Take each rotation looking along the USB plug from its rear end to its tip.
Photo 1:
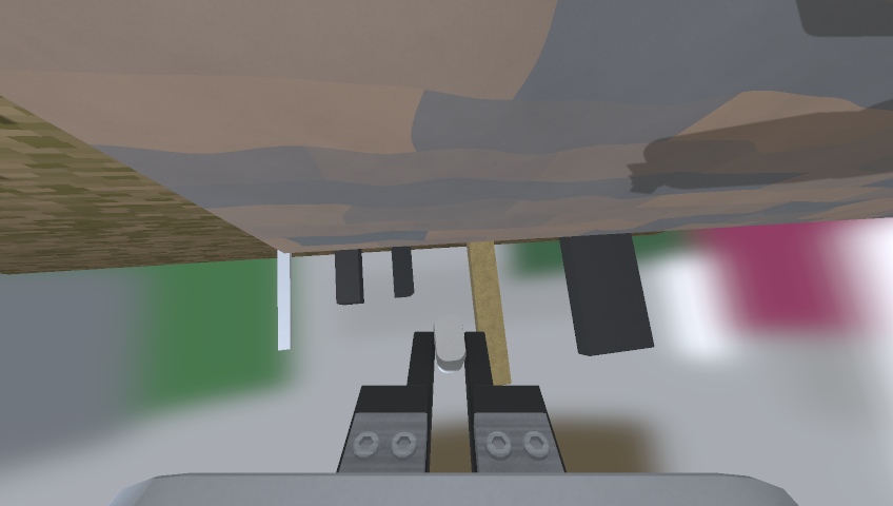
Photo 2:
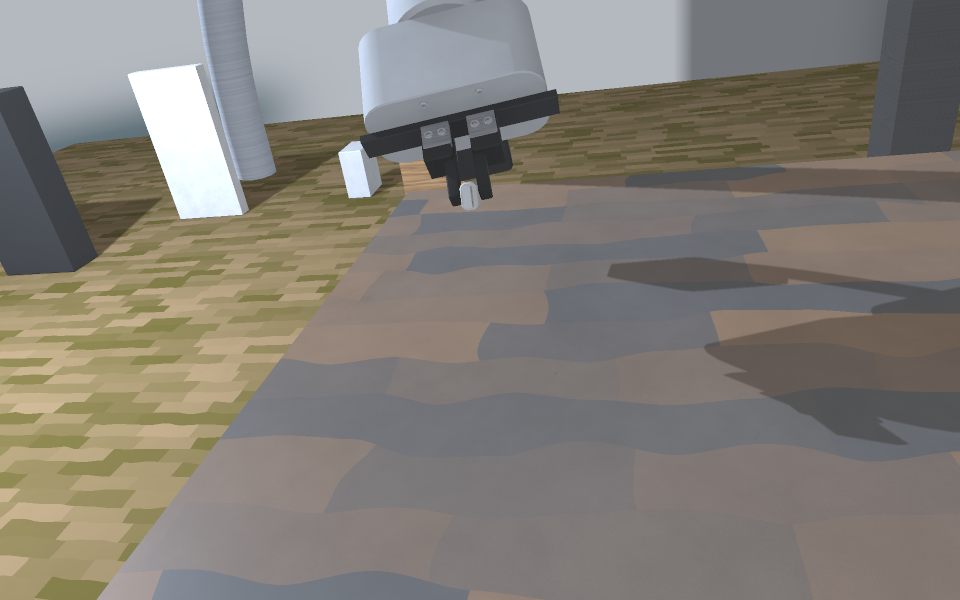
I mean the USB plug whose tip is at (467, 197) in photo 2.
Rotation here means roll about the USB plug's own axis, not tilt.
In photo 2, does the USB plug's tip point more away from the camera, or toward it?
Toward

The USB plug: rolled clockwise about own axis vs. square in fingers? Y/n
No
